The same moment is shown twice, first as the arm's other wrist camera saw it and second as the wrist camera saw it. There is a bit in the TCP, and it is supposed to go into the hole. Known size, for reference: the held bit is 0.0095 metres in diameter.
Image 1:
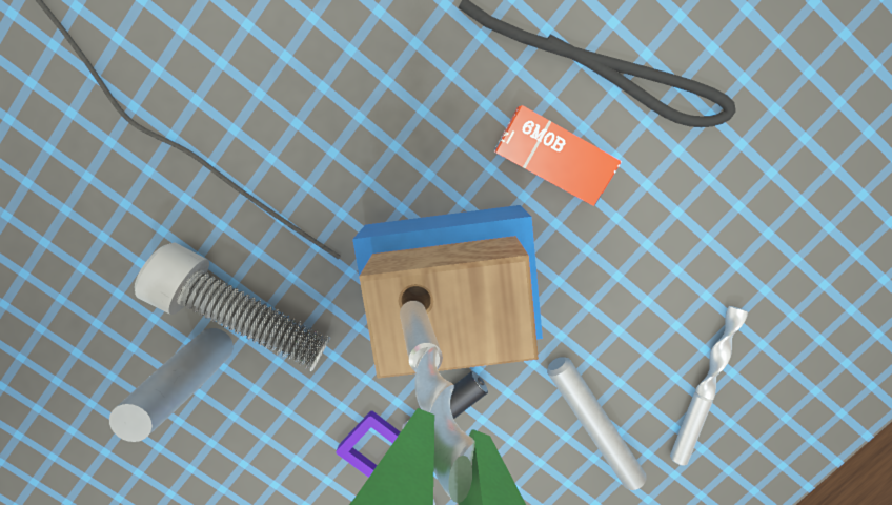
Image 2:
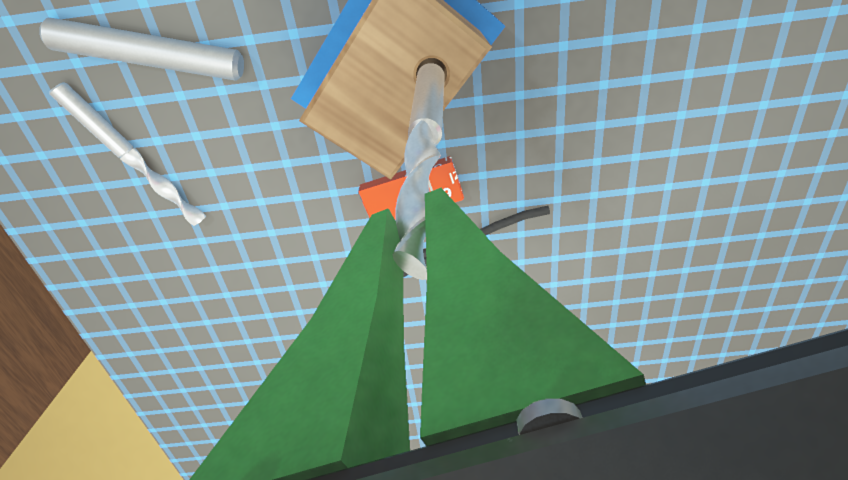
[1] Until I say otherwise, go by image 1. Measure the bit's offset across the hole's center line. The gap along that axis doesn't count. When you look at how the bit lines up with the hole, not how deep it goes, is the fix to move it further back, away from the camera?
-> No
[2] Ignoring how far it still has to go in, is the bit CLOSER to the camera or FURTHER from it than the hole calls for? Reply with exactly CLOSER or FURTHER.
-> FURTHER
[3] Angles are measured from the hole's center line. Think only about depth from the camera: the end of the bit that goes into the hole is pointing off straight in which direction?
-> Away from the camera
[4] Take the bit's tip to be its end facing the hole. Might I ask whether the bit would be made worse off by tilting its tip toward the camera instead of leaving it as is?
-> No
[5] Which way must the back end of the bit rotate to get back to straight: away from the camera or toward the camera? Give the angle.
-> Away from the camera, 4°
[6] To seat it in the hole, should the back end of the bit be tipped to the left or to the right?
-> left
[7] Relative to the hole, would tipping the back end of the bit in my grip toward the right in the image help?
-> No
